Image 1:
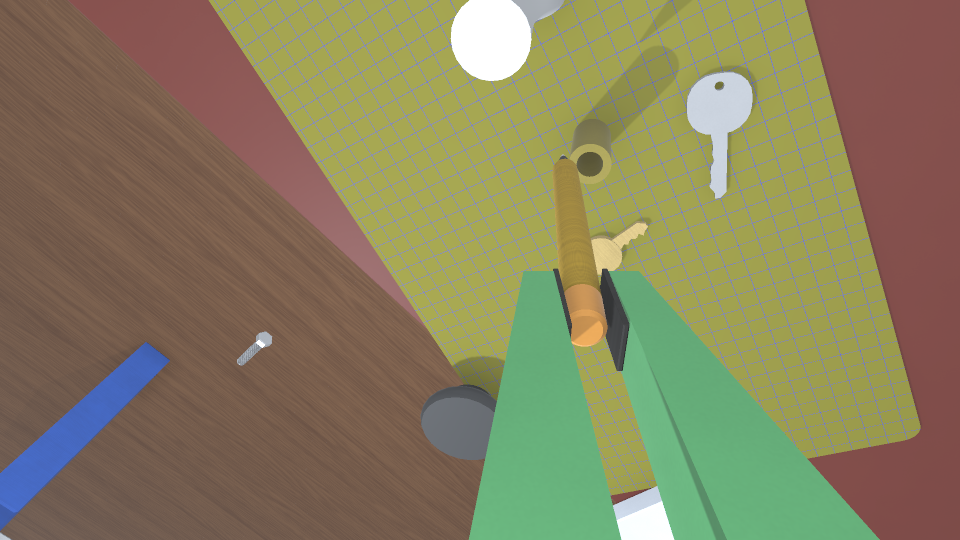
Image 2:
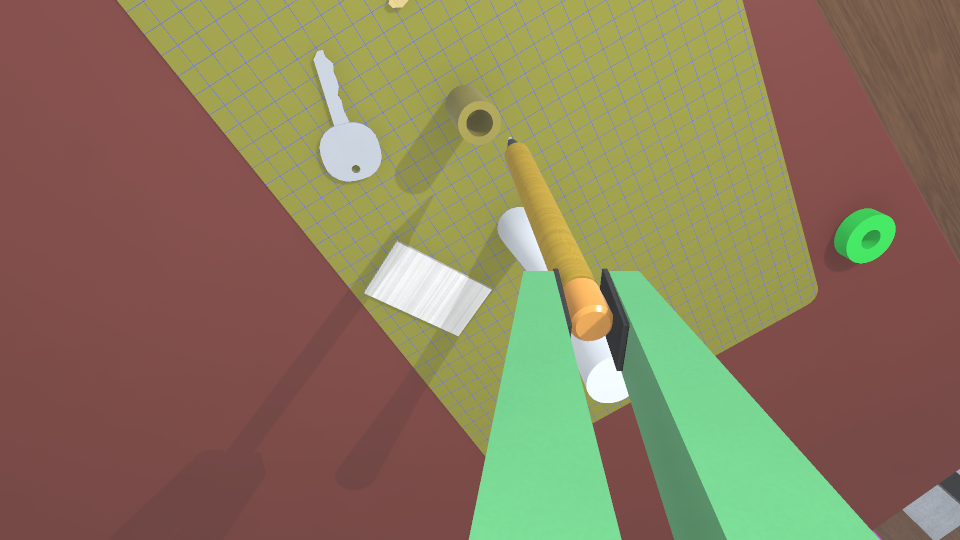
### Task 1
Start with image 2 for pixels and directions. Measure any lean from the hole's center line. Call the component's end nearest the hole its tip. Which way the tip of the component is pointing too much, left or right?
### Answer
It points too much to the right.
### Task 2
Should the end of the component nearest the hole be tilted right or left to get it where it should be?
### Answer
left
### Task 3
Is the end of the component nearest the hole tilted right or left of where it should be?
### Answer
right
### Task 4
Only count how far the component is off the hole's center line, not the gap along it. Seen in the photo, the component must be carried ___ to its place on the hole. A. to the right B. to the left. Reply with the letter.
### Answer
B
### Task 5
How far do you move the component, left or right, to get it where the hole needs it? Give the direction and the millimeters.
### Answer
11.6 mm left
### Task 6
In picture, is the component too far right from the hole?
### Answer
Yes
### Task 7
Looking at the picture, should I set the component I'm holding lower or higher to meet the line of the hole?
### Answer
higher
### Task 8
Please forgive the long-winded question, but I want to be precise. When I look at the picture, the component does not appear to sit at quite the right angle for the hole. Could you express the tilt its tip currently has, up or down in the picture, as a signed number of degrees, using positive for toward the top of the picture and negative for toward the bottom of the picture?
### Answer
+3.0°
